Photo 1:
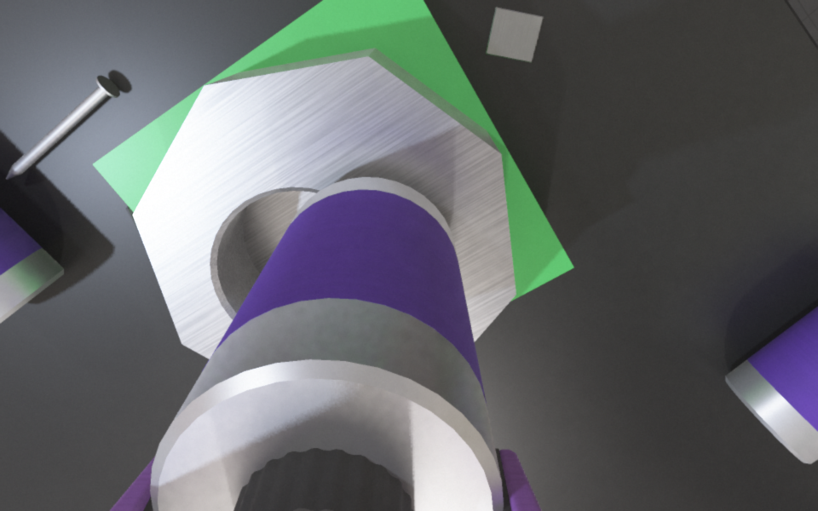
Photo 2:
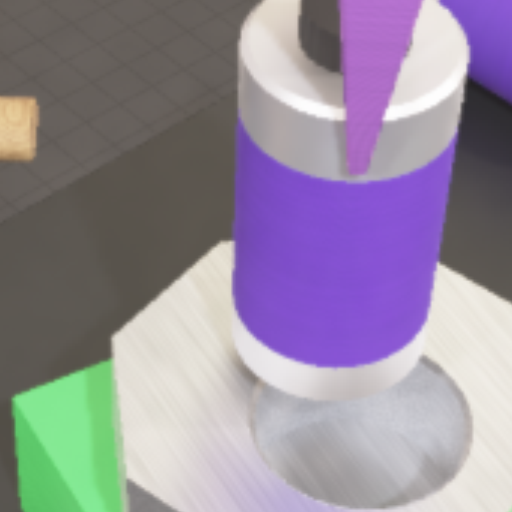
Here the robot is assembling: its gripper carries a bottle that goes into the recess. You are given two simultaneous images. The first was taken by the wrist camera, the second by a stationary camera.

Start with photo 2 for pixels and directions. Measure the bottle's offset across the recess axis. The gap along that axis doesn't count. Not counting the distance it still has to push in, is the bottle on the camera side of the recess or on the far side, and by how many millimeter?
On the far side, 25 mm.
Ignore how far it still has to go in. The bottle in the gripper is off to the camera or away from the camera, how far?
Away from the camera, 25 mm.
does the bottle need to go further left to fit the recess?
no
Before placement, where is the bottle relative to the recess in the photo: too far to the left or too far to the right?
It's too far to the left.
